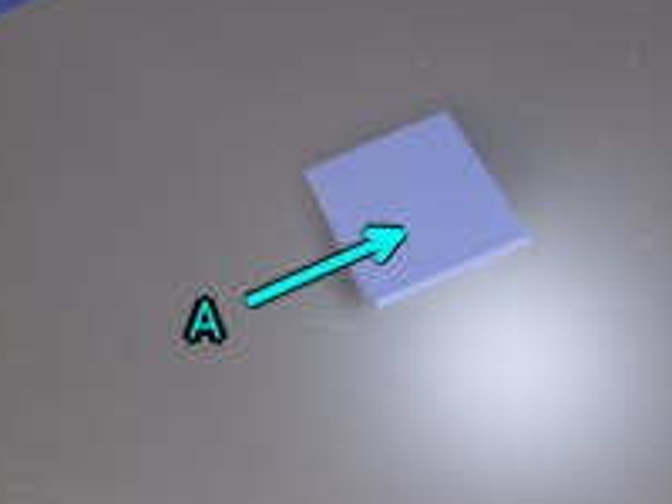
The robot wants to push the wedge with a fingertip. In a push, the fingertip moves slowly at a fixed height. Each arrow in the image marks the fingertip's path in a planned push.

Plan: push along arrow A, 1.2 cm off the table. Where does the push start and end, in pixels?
From [250, 300] to [398, 233]

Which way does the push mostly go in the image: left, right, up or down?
right

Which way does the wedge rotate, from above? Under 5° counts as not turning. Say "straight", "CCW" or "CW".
straight
